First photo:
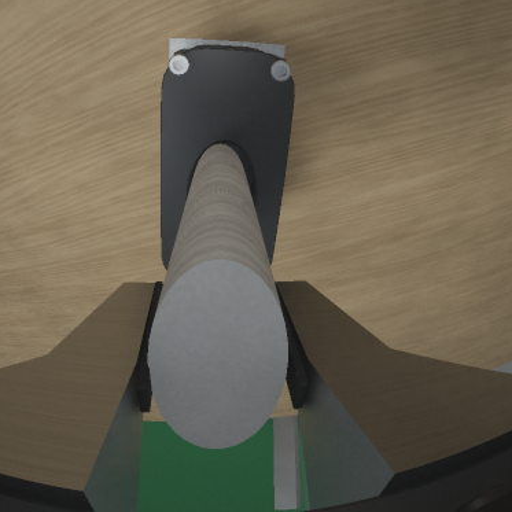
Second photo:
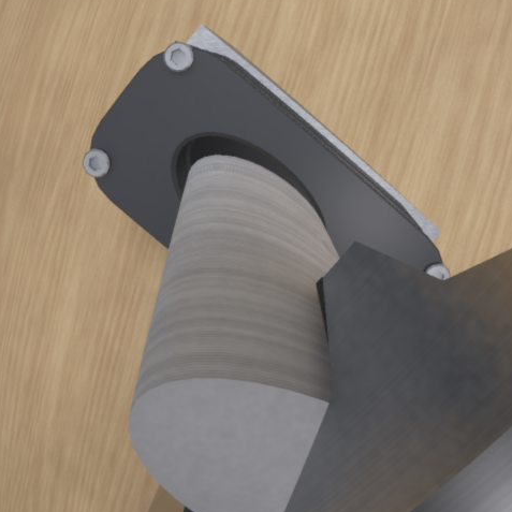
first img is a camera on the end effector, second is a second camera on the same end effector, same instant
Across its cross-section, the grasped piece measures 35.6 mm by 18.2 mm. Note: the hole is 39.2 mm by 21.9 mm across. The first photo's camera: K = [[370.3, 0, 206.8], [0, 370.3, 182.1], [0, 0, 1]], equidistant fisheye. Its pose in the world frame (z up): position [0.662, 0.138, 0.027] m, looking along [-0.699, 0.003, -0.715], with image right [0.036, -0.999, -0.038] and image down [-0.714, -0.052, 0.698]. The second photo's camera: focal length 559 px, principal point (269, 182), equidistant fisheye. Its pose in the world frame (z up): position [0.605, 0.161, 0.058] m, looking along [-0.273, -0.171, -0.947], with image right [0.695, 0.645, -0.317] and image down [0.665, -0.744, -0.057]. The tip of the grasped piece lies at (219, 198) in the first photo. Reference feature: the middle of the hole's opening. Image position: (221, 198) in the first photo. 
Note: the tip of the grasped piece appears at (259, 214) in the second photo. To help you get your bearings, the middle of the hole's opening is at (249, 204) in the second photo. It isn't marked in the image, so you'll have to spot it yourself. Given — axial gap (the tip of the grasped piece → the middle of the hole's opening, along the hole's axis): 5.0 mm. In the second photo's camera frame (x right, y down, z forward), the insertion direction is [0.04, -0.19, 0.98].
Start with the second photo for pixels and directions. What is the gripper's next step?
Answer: Swing the grasped piece's tail end 7° to the left and 4° toward the top of the picture, pivoting on its tip. Twist it 2° clockwise, as seen from its tail end. Shift the grasped piece 3 mm to the left. Then guide it straight in.
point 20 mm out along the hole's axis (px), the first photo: (222, 228)
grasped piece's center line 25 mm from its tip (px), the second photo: (267, 260)
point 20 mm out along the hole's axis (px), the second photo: (240, 228)
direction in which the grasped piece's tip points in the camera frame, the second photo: [-0.07, -0.26, 0.96]
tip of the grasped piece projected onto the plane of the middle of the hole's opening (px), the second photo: (260, 208)
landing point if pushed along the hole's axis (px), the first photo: (219, 191)
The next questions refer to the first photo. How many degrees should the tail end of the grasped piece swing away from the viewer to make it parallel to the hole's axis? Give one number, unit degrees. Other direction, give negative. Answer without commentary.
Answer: +8
